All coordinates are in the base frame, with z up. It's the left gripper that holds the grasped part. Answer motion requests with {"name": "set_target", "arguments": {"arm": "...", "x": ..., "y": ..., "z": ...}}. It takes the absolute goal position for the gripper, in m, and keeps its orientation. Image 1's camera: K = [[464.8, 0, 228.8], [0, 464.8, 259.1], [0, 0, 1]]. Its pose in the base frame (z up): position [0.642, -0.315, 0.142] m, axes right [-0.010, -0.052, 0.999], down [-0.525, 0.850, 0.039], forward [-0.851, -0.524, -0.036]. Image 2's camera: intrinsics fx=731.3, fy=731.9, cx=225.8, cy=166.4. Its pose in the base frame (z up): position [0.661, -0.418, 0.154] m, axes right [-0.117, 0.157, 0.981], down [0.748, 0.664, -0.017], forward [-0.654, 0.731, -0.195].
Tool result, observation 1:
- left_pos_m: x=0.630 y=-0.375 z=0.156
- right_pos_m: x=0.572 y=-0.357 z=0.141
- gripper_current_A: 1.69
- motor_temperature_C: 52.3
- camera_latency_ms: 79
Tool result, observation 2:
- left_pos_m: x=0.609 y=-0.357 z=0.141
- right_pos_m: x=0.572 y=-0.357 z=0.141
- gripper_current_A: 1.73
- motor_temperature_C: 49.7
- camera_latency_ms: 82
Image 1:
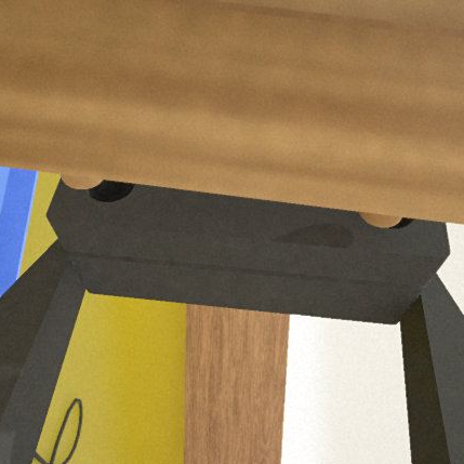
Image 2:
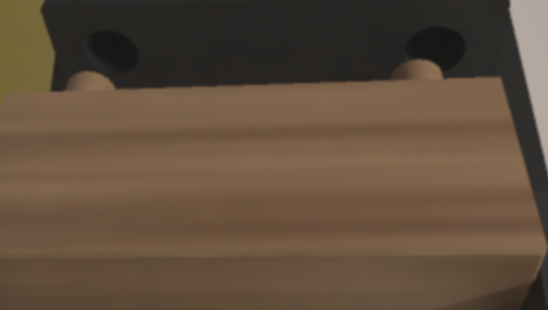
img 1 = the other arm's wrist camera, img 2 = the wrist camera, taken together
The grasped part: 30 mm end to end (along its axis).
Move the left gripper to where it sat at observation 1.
{"name": "set_target", "arguments": {"arm": "left", "x": 0.630, "y": -0.375, "z": 0.156}}
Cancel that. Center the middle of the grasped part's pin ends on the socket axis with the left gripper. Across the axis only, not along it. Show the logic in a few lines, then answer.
Now at x=0.609 y=-0.357 z=0.141
Move by x=0.000 y=-0.002 z=0.002
x: 0.609 + 0.000 = 0.609
y: -0.357 - 0.002 = -0.359
z: 0.141 + 0.002 = 0.143
Final answer: {"name": "set_target", "arguments": {"arm": "left", "x": 0.609, "y": -0.359, "z": 0.143}}
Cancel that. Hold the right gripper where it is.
{"name": "set_target", "arguments": {"arm": "right", "x": 0.572, "y": -0.357, "z": 0.141}}
